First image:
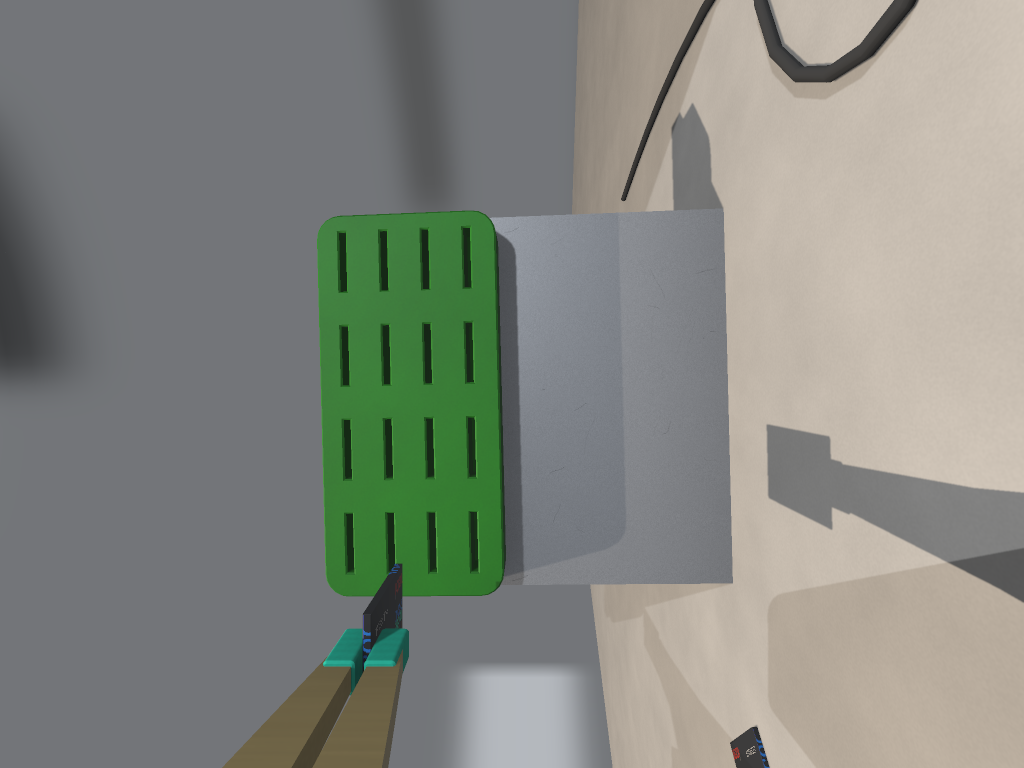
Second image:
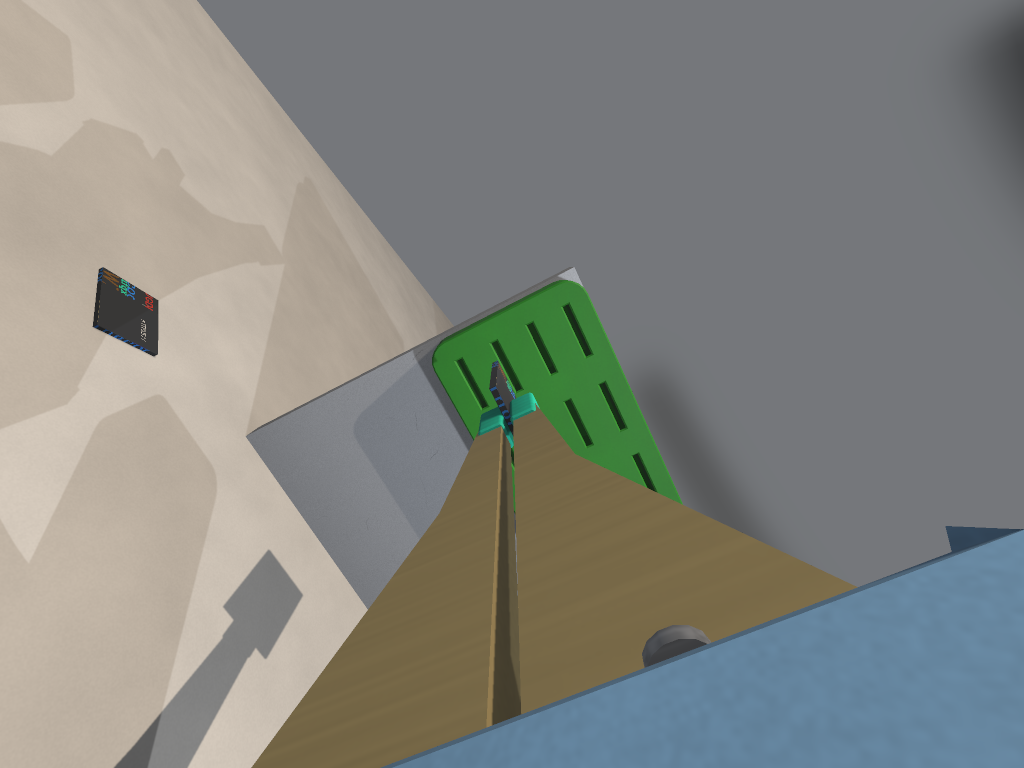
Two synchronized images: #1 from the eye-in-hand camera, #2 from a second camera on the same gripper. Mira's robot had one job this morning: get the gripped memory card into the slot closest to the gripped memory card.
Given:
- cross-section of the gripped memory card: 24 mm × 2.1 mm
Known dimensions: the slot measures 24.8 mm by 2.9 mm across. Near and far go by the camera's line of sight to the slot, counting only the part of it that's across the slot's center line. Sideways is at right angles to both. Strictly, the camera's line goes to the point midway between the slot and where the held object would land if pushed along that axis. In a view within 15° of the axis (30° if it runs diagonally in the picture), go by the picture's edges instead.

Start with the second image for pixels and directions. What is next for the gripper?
Tilt the gripped memory card's rear end 2° to the right, pivoting on its leading end. Shift the gripped memory card 1 mm to the right and 1 mm toward the bottom of the picture. Then slide it straight in.
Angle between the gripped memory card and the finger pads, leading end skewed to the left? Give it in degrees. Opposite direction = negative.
0
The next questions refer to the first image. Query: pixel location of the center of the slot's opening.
(432, 542)
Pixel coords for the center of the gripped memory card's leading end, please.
(399, 601)
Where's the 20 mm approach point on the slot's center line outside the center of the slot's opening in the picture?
(420, 561)
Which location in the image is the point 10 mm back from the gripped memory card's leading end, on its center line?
(390, 617)
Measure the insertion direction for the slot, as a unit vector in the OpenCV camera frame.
[0.04, 0.00, 1.00]
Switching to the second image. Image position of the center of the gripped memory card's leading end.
(510, 392)
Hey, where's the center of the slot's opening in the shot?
(506, 366)
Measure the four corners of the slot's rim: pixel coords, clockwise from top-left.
(491, 343), (496, 340), (522, 389), (516, 391)
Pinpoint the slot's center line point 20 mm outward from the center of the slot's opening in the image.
(508, 377)
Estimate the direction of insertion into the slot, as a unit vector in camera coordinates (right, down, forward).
[-0.05, -0.25, 0.97]
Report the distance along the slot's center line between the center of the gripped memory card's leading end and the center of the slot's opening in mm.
48 mm
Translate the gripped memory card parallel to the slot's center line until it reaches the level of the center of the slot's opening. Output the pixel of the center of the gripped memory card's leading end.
(505, 363)
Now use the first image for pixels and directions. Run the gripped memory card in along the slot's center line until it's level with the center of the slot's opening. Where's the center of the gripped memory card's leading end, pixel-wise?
(432, 546)
